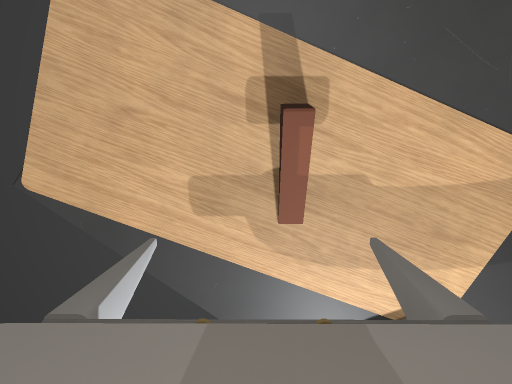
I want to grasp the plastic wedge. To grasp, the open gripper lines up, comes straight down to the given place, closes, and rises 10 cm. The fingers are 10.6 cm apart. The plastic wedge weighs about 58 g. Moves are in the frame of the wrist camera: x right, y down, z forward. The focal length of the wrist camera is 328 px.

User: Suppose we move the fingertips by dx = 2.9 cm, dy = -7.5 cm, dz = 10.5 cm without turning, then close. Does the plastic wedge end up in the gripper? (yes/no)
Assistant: yes

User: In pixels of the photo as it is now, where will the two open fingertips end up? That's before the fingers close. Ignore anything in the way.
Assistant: (231, 130) and (360, 129)

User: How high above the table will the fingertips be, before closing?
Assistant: 2.6 cm

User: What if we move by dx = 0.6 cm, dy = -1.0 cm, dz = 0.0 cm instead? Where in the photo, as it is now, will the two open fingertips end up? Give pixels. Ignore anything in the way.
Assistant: (167, 221) and (381, 220)

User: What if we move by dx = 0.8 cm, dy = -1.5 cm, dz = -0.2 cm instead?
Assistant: (171, 211) and (387, 210)
